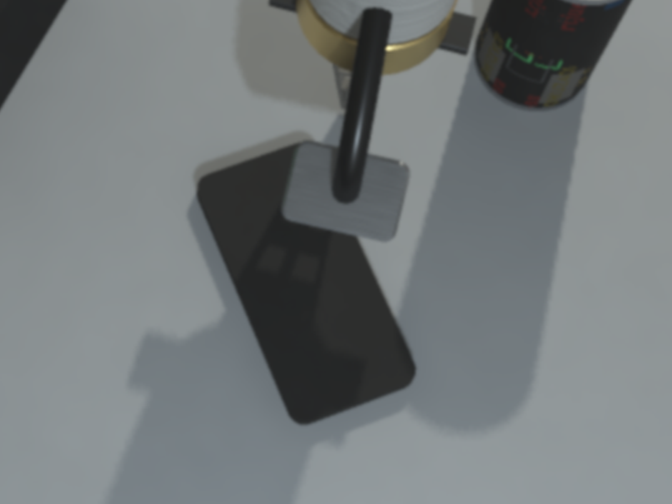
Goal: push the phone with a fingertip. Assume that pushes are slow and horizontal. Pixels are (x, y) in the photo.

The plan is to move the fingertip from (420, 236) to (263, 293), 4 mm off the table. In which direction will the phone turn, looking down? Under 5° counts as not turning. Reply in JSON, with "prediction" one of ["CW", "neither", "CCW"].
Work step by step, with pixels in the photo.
In the photo, it goes mostly left.
The center of mass is at (303, 279).
The push's line passes through the center of mass.
Pushing left, through the center of mass, slides it with almost no turn.
Answer: {"prediction": "neither"}
